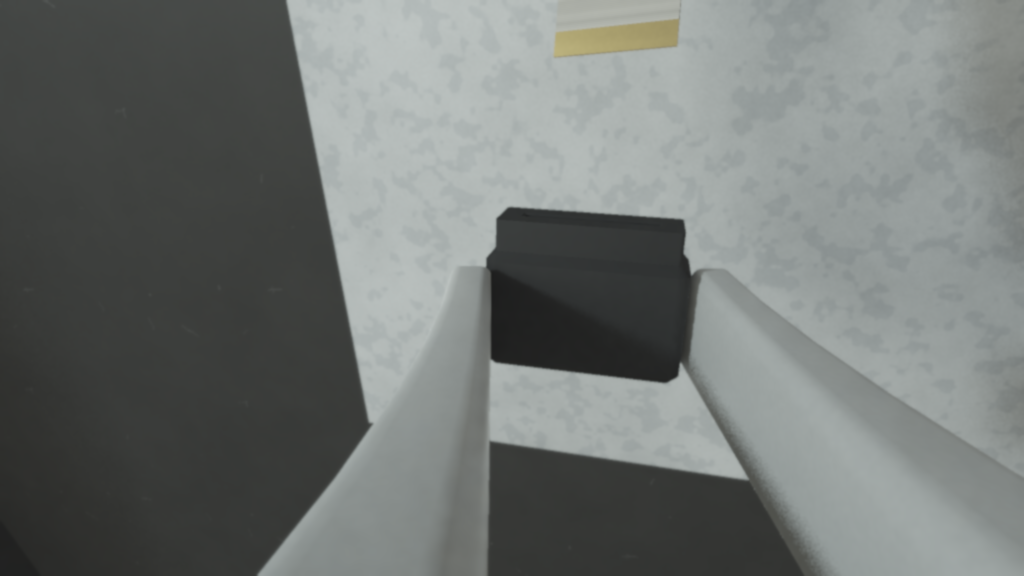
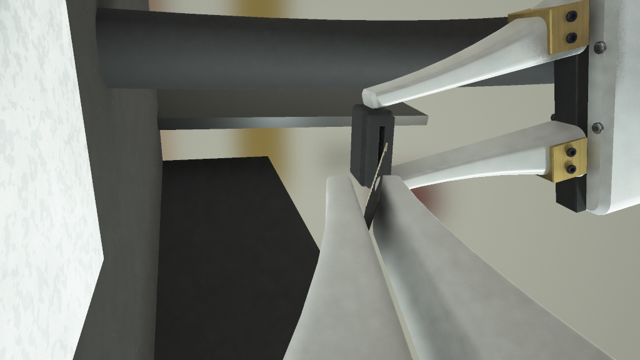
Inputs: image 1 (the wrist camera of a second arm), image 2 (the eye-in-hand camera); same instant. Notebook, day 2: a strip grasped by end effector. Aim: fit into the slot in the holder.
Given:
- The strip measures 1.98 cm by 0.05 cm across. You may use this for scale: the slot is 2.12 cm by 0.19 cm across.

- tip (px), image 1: [612, 51]
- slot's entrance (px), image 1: [591, 219]
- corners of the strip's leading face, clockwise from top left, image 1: [555, 56], [674, 45], [675, 46], [556, 57]
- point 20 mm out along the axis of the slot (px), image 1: [600, 85]
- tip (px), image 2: [377, 171]
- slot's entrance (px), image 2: [380, 153]
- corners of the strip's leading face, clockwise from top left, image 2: [385, 143], [387, 143], [369, 197], [367, 196]
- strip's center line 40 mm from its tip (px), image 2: [367, 223]
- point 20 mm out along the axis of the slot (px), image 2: [398, 168]
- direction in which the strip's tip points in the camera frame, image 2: [0.19, -0.33, 0.92]
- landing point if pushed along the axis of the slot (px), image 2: [358, 151]
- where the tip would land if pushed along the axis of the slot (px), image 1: [601, 207]

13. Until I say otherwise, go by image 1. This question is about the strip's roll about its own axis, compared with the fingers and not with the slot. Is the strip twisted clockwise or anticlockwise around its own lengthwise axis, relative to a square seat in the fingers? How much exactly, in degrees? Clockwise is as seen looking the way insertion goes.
clockwise, 14.2 degrees

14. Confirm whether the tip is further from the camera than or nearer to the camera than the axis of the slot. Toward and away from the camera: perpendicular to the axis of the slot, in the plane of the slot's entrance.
further

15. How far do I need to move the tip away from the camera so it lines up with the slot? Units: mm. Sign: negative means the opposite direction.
-9

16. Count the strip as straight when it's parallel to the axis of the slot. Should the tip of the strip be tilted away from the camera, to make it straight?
Yes

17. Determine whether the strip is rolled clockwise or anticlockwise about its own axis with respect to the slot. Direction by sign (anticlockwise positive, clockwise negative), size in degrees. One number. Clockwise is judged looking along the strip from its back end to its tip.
-14.3

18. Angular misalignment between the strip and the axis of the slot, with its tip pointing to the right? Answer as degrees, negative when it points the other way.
-0.6

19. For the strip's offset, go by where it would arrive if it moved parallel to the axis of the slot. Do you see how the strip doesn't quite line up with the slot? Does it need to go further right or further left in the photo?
It needs to go further left.

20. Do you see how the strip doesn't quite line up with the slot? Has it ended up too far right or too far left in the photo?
It's ended up too far right.
